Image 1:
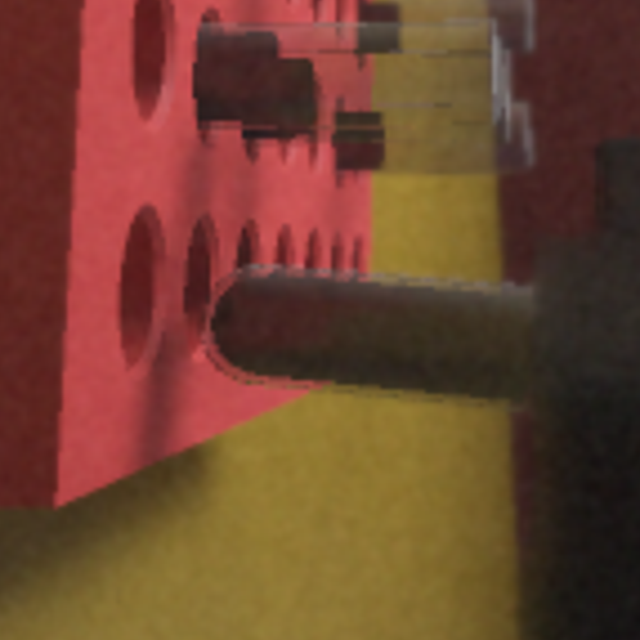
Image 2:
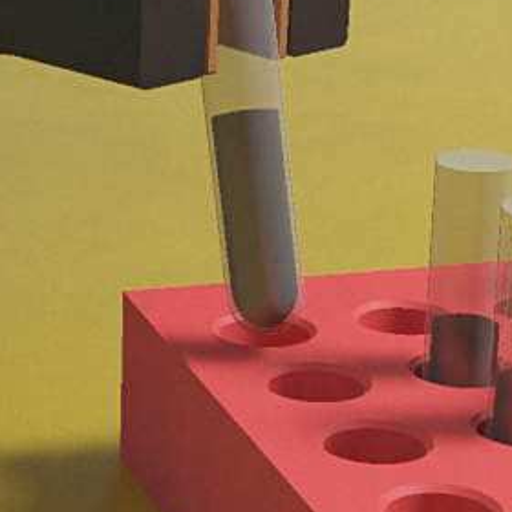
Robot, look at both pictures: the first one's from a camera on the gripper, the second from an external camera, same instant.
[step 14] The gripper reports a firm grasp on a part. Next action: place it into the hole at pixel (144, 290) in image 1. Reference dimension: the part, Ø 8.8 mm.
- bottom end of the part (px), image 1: (205, 318)
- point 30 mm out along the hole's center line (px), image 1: (566, 283)
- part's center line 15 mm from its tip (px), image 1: (395, 336)
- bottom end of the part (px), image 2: (269, 333)
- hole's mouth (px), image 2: (264, 328)
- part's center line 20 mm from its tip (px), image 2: (249, 157)
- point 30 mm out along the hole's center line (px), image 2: (274, 76)
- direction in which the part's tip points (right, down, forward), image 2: [0.12, 0.98, 0.18]
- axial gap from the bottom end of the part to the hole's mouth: 2.5 mm
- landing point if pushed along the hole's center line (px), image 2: (268, 354)
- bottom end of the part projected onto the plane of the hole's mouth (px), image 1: (172, 319)
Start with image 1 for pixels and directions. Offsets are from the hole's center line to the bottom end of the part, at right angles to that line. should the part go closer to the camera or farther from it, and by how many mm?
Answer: closer to the camera, 7.9 mm
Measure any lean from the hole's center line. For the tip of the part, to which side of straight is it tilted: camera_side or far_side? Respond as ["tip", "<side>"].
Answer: ["tip", "far_side"]
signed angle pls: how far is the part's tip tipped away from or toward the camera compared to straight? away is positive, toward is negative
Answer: +10°
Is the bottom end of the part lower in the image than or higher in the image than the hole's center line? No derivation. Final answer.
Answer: lower
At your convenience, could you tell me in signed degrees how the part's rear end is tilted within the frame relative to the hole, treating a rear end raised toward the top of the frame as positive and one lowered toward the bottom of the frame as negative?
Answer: -6°
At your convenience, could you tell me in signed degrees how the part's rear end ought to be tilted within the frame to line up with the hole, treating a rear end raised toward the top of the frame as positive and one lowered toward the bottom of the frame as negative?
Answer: +6°
